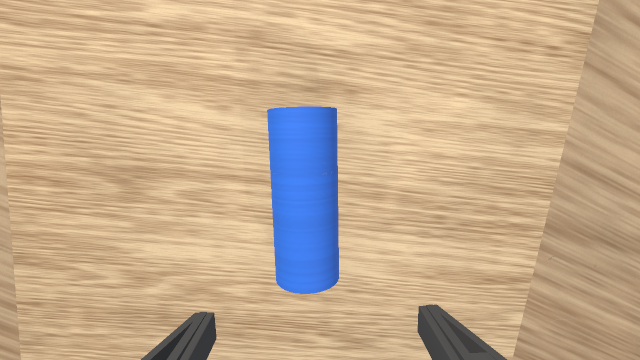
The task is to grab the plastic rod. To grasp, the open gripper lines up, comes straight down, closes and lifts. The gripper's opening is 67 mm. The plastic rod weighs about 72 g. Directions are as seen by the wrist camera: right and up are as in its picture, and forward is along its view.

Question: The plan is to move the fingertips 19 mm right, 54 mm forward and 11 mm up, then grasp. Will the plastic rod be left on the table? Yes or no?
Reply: Yes
